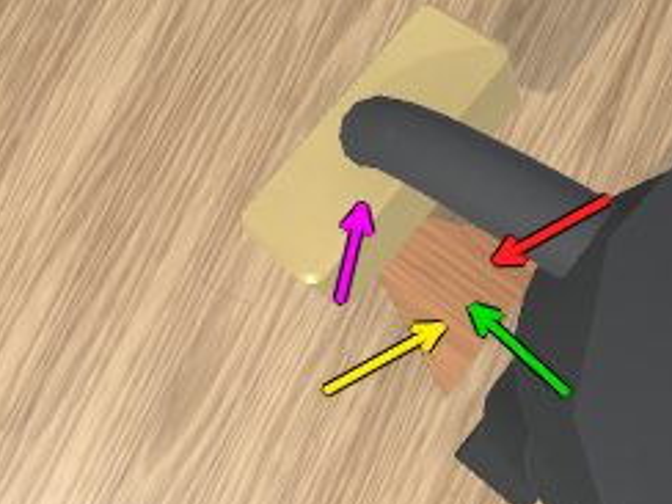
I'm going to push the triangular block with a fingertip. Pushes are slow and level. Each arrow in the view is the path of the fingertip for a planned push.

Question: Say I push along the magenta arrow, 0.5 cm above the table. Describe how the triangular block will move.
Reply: It slides, and turns clockwise by about 20° (seen from above).
